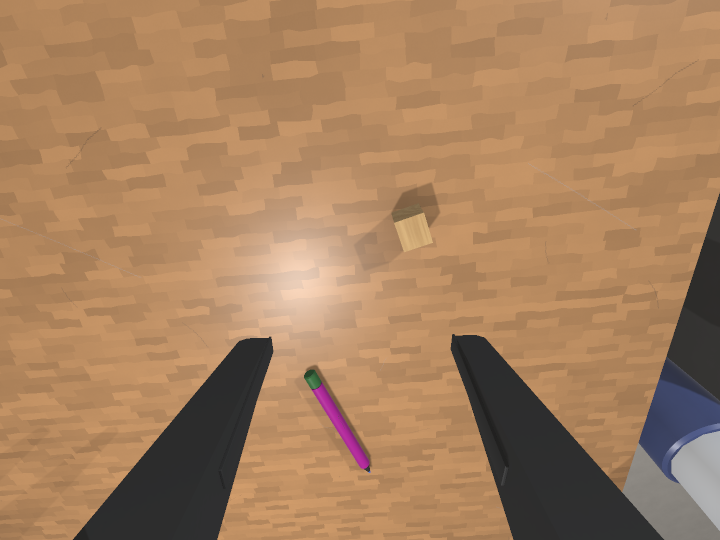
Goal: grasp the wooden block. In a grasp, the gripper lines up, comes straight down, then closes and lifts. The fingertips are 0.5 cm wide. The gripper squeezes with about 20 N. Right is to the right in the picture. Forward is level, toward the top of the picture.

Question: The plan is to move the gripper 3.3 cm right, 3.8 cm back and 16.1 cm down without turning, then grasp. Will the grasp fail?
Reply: Yes.

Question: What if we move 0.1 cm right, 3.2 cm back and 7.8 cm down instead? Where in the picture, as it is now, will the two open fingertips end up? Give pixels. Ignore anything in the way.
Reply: [317, 300] and [409, 298]

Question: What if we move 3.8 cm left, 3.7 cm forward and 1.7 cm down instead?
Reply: [119, 182] and [298, 179]

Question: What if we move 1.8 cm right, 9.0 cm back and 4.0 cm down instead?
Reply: [351, 450] and [449, 449]

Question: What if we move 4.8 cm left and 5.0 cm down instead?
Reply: [172, 263] and [291, 262]

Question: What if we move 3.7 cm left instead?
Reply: [127, 344] and [306, 341]

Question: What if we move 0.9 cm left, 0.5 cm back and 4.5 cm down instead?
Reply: [277, 280] and [398, 278]

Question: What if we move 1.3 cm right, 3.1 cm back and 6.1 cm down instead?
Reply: [338, 316] and [440, 314]

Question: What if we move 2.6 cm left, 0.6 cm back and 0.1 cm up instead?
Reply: [170, 366] and [347, 364]
